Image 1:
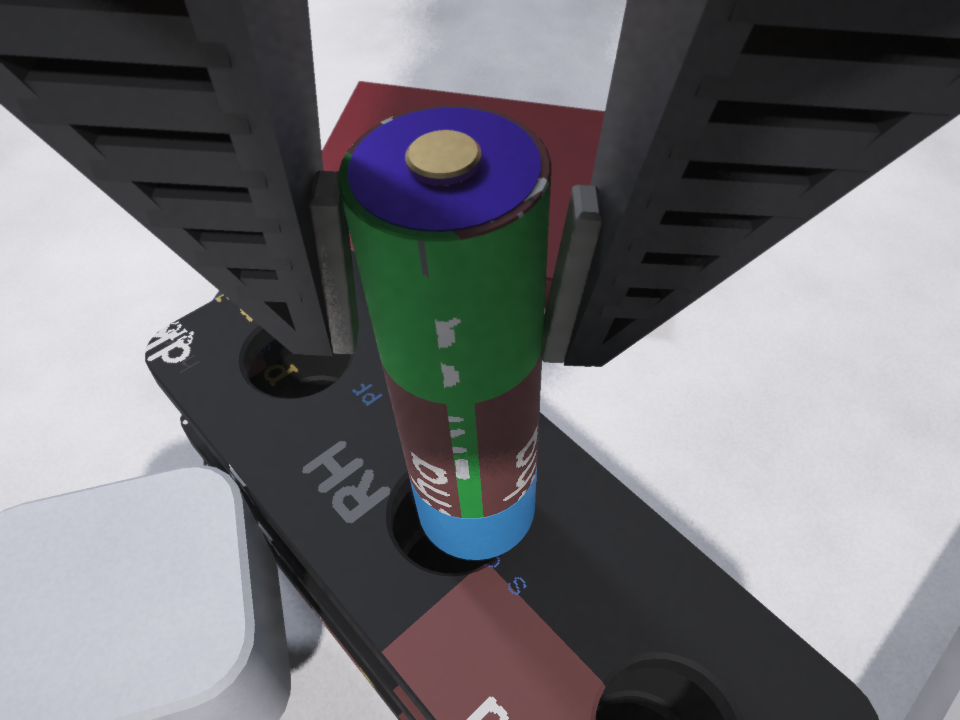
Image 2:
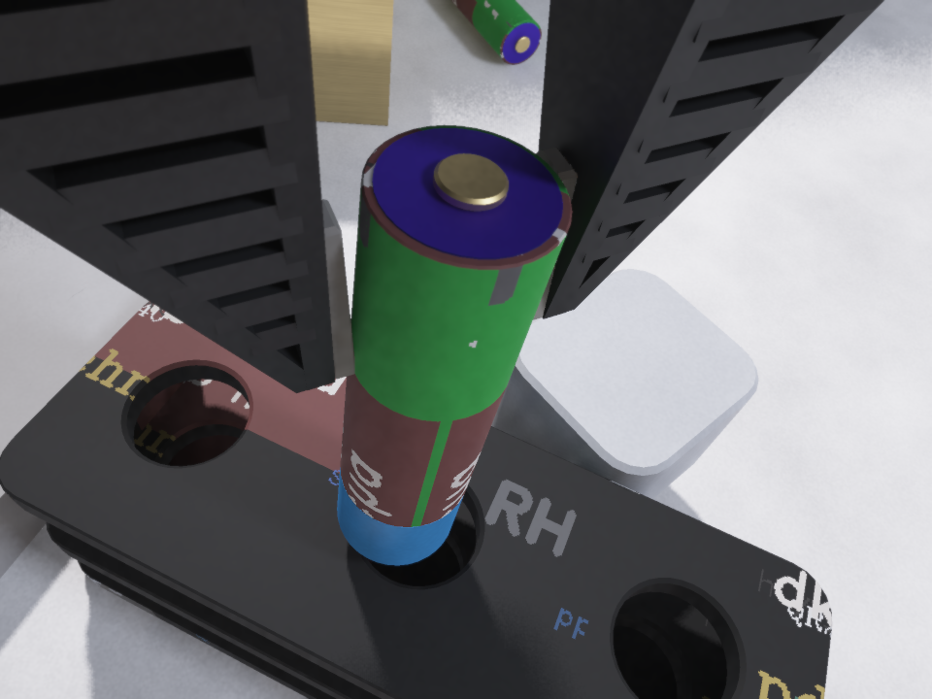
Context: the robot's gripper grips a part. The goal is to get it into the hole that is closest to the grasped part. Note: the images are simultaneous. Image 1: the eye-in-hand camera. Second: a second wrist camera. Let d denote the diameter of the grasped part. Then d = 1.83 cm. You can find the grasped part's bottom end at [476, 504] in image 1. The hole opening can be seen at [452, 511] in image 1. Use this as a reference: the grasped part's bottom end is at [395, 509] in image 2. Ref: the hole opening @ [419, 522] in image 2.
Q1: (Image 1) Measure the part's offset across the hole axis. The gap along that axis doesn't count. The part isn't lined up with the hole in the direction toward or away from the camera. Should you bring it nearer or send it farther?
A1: Farther
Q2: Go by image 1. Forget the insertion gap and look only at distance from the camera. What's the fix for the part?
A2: Move it away from the camera.
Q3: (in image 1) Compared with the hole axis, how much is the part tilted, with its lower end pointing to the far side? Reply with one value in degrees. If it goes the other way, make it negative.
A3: 1
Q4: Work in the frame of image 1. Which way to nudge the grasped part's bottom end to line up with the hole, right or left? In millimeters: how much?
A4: Left, 3.8 mm
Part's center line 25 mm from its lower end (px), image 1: [468, 418]
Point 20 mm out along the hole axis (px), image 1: [451, 448]
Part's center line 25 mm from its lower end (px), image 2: [414, 428]
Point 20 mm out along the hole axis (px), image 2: [429, 469]
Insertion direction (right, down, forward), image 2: [-0.12, 0.58, 0.81]
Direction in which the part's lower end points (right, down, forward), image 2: [-0.17, 0.60, 0.78]
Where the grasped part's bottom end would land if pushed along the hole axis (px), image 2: [394, 522]
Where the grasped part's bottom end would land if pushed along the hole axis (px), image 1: [475, 520]
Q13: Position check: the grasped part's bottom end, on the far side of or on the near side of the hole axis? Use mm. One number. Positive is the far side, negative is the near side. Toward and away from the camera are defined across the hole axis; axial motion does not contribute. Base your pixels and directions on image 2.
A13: -0.6
